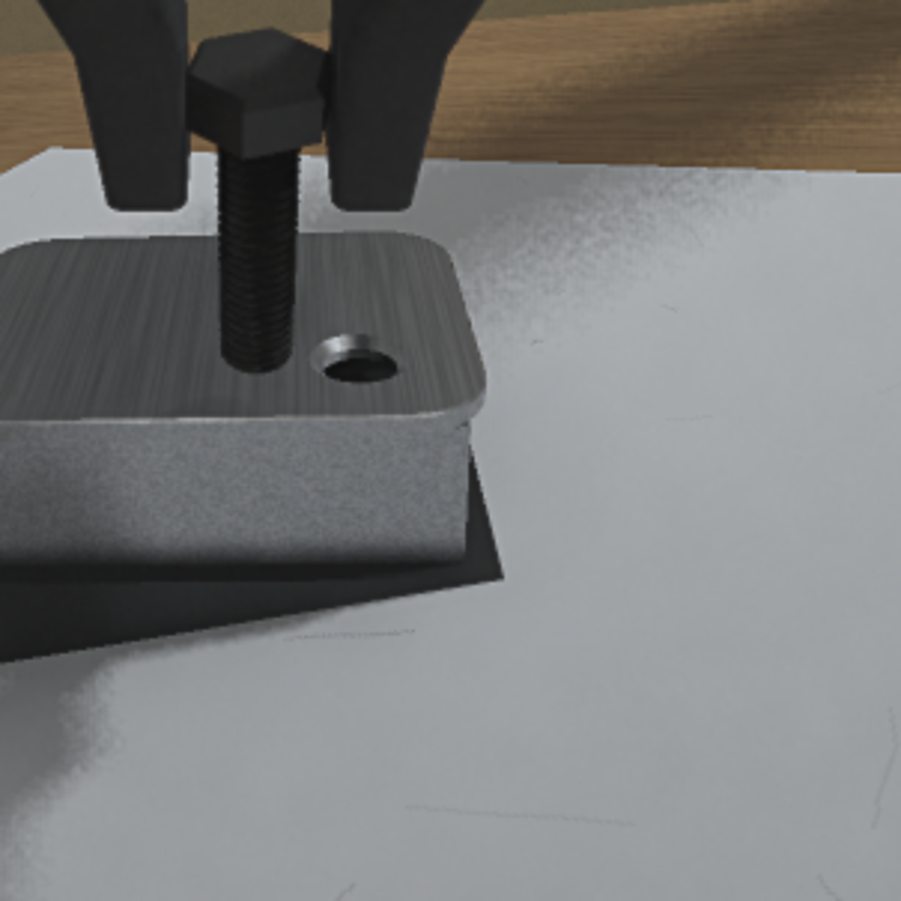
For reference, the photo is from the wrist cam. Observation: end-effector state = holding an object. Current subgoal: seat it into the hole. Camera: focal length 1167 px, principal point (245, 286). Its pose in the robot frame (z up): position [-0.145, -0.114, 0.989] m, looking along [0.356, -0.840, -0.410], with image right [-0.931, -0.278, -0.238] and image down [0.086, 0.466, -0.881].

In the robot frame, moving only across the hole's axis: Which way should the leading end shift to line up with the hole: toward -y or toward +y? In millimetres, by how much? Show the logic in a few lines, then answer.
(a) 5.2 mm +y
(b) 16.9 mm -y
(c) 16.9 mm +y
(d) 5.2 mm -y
Move to the right ≈ 14.5 mm, along [-0.95, -0.24, -0.20]
Move further from the camera ≈ 13.8 mm, along [0.25, -0.97, 0.00]
y: 14.5 × -0.24 + 13.8 × -0.97 = -16.9 mm
=> b
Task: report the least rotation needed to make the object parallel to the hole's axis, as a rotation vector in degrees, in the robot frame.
[15, 7, 3]
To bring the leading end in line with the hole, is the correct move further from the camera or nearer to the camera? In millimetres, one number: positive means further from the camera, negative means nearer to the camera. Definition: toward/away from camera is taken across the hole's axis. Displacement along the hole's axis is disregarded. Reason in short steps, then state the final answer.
Leading end at (256, 350), hole at (359, 358)
Gap along the axis ≈ 9.1 mm
Pushed straight in, it lands at (259, 408)
Its miss has a component of 48.6 px nearer to the camera
Scale that way ≈ 3.51 px/mm
Offset = 48.6 / 3.51 = 13.8 mm
=> 13.8
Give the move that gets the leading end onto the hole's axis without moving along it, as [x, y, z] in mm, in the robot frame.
[-10.3, -16.9, -2.9]
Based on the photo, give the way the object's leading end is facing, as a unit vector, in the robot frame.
[0.30, -0.21, -0.93]
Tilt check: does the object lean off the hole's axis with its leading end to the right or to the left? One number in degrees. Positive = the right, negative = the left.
-3
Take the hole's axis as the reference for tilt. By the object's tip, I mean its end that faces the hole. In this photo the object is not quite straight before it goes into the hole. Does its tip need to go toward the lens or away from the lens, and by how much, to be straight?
Toward the lens, 16°
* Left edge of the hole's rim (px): (321, 358)
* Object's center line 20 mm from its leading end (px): (257, 235)
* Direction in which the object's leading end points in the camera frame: [0.00, 0.75, 0.66]
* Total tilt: 16°
